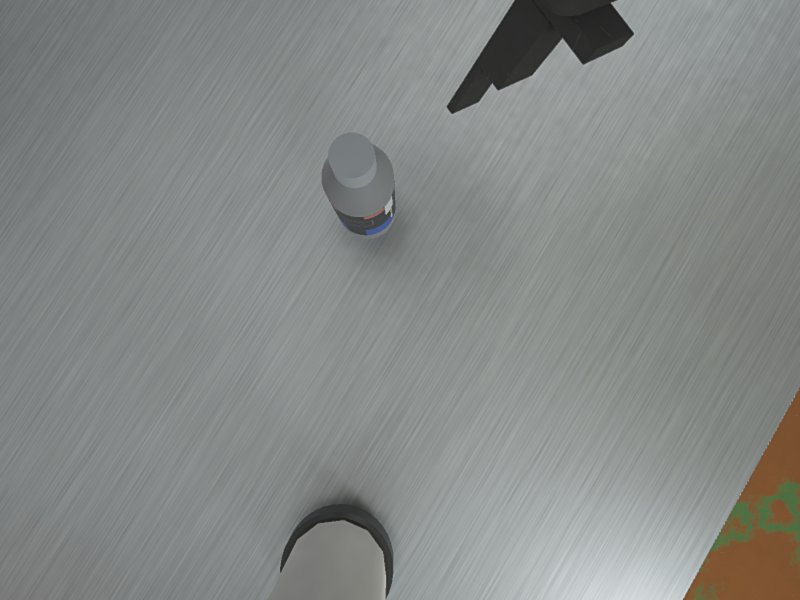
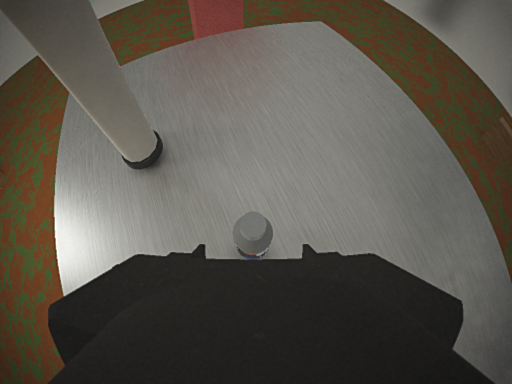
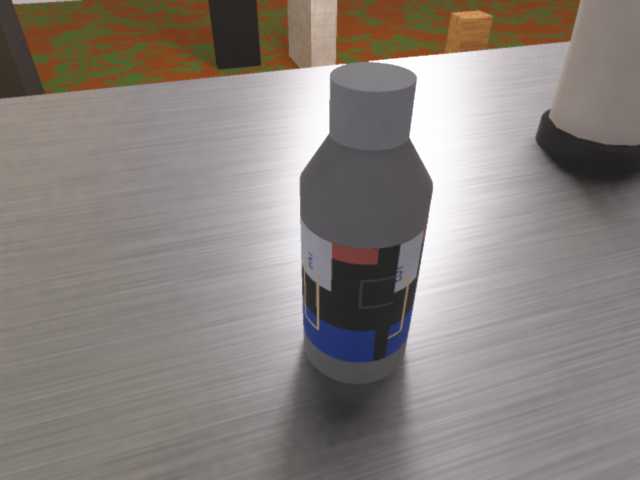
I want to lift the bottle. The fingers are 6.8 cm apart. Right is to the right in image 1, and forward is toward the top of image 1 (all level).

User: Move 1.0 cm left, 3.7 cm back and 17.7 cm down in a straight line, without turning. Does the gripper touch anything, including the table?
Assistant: Yes.
